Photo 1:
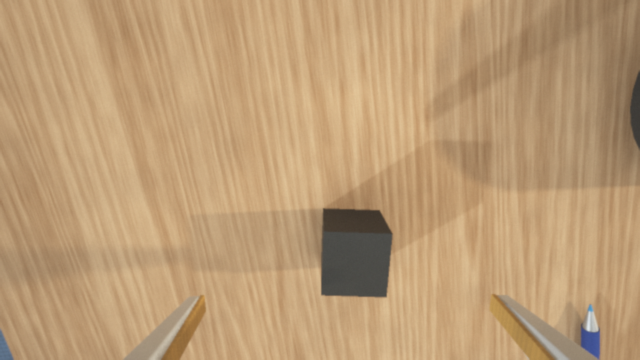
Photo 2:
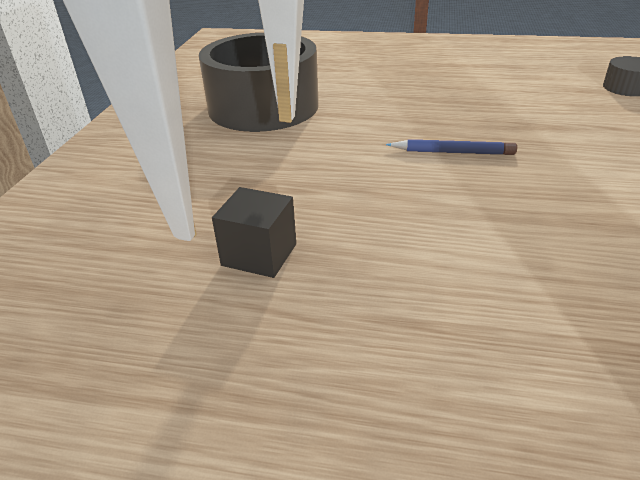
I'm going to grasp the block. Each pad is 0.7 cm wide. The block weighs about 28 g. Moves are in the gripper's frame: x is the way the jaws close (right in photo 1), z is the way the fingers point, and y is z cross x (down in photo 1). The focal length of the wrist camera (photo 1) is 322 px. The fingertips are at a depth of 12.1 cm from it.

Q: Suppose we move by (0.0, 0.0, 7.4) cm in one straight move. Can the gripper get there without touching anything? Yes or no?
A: No

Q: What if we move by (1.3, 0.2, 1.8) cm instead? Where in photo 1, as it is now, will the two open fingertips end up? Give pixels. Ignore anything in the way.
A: (250, 282) and (498, 281)

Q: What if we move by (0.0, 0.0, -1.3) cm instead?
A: (192, 326) and (510, 325)

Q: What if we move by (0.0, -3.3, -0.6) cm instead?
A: (190, 226) and (511, 225)
